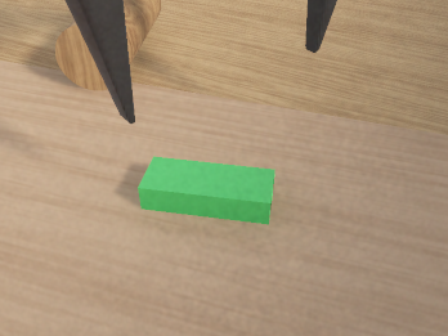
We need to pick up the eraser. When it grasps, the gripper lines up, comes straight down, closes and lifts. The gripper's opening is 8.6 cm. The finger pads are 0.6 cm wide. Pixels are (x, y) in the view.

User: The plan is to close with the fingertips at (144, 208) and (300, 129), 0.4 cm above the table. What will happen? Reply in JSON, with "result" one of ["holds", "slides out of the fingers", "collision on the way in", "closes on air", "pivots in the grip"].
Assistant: {"result": "holds"}
